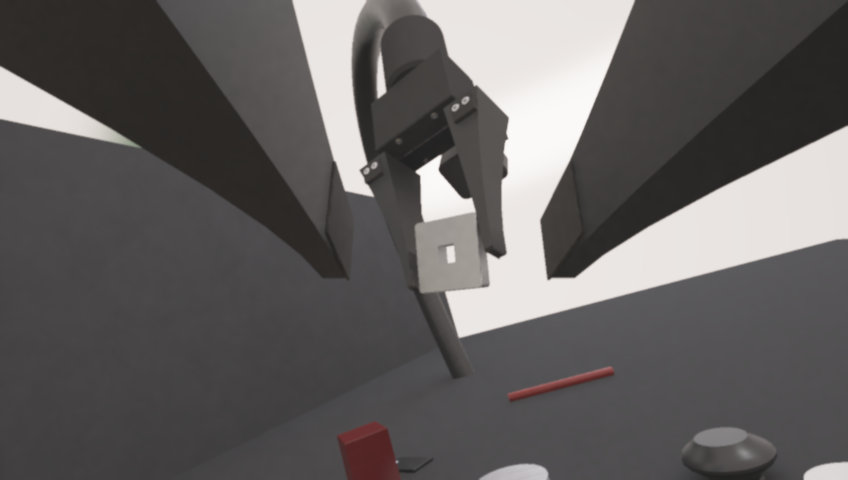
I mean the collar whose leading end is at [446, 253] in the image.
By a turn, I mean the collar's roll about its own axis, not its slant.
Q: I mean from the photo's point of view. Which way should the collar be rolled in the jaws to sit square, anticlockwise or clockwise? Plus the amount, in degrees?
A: 16.2° anticlockwise
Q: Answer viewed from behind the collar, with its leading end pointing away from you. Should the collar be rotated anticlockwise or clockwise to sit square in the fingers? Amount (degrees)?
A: 16.2° clockwise
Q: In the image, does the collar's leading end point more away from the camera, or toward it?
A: toward
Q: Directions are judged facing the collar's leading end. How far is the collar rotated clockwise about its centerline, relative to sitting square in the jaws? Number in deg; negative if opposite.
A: 16.2
